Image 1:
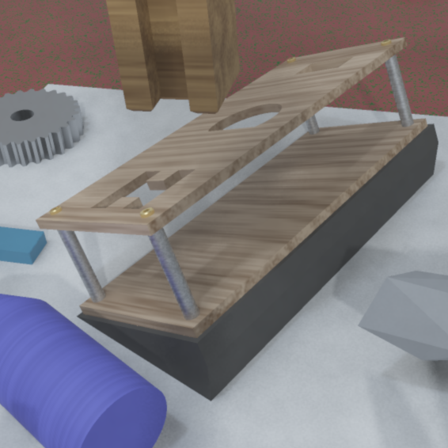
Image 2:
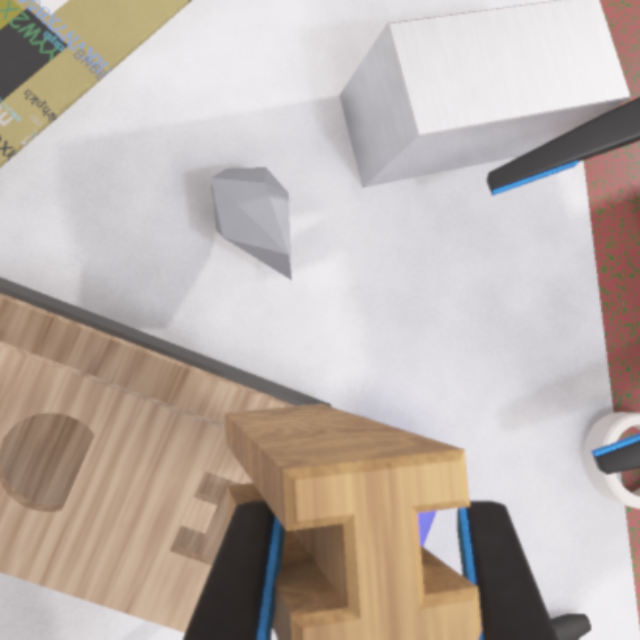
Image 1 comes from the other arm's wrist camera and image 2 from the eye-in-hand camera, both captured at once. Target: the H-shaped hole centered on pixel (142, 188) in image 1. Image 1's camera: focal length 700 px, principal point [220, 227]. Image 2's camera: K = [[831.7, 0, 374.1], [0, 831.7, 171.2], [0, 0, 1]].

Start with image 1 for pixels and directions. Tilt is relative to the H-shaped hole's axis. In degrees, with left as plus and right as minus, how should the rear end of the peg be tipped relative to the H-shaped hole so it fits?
+12°

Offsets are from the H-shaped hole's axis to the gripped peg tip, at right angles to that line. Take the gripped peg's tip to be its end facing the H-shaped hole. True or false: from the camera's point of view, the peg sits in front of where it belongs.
True

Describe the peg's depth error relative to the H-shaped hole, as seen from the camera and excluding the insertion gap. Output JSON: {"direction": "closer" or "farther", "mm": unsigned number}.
{"direction": "closer", "mm": 28}

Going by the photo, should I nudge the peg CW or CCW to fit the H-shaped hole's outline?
Nudge it 25° CW.

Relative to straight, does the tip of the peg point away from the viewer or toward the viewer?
away

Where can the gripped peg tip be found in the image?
[185, 93]

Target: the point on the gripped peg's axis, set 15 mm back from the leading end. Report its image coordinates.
[178, 39]

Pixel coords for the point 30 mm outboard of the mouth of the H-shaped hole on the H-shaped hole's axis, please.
[104, 101]

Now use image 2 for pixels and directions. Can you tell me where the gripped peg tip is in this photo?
[275, 458]

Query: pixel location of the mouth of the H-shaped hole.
[229, 525]

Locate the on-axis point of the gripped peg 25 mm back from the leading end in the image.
[289, 471]

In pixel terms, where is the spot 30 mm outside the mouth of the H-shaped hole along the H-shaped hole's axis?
[222, 588]

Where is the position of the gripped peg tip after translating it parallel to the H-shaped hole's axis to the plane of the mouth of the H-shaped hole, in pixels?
[275, 414]

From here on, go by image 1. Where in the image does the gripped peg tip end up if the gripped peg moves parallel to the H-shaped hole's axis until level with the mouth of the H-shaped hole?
[221, 186]
